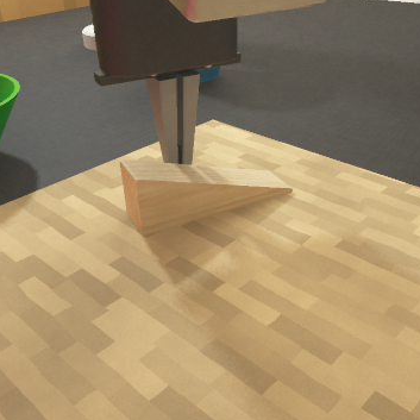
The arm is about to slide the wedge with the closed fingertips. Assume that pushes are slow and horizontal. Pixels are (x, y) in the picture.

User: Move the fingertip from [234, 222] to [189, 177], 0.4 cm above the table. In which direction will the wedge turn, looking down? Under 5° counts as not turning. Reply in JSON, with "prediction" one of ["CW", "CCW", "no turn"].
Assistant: {"prediction": "CCW"}
